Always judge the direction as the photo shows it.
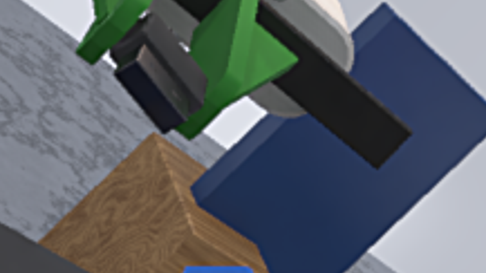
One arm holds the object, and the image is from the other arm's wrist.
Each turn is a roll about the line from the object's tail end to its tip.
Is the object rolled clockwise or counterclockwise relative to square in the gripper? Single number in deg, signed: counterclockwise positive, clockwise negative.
-13.6
